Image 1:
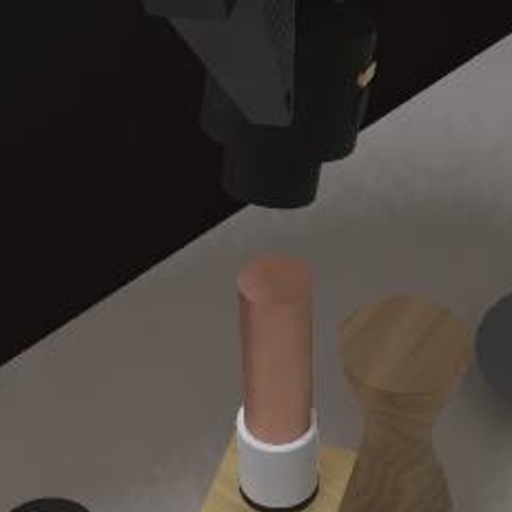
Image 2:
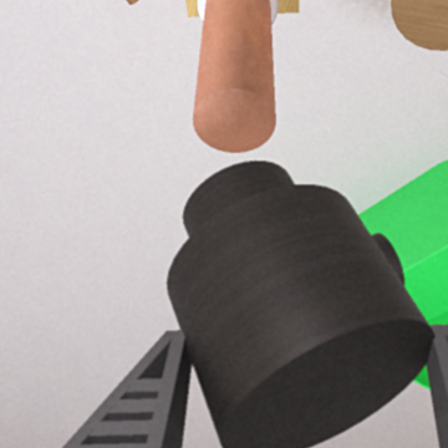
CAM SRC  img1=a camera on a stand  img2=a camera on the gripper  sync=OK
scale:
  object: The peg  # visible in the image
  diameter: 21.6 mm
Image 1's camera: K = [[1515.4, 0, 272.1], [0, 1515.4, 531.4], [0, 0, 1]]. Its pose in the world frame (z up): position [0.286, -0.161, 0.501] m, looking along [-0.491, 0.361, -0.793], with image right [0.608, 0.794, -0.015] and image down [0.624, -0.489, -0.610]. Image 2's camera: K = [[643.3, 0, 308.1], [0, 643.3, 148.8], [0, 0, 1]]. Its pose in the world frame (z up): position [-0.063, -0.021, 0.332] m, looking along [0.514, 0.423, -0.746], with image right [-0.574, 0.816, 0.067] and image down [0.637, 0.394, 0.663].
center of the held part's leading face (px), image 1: [268, 190]
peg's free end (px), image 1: [275, 280]
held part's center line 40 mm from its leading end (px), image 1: [292, 42]
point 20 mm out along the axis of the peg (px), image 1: [274, 226]
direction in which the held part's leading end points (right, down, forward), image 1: [-0.15, 0.82, 0.55]
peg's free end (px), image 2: [234, 122]
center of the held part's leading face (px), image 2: [238, 202]
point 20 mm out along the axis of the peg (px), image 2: [233, 175]
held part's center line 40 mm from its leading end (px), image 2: [315, 357]
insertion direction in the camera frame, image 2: [-0.07, -0.66, 0.75]
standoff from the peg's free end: 0.031 m
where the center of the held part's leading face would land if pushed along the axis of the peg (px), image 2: [240, 115]
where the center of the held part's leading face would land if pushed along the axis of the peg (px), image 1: [270, 275]

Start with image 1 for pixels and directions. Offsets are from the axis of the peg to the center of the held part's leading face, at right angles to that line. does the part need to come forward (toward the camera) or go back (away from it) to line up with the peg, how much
forward, 2 mm

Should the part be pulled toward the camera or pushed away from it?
pulled

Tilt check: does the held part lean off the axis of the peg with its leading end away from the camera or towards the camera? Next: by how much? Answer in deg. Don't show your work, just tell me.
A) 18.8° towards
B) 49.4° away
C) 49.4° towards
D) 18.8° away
A

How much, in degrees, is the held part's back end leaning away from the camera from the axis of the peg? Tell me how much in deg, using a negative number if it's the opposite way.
18.8

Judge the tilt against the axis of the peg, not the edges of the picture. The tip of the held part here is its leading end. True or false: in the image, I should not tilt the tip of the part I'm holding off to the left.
True

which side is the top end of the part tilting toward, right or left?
right
